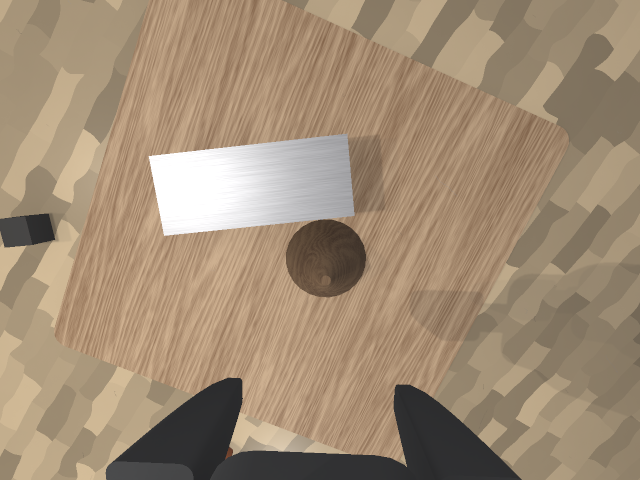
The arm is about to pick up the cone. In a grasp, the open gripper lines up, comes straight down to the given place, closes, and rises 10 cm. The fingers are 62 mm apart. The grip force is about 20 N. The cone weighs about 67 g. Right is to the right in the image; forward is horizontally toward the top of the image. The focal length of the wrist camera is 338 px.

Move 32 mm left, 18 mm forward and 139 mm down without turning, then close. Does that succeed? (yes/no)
no

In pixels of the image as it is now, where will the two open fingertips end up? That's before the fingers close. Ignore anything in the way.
(243, 262) and (320, 265)

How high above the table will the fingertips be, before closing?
48 mm

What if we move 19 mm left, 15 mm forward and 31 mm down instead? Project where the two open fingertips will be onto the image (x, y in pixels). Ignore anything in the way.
(218, 323) and (344, 328)

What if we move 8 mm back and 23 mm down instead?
(254, 374) and (383, 379)
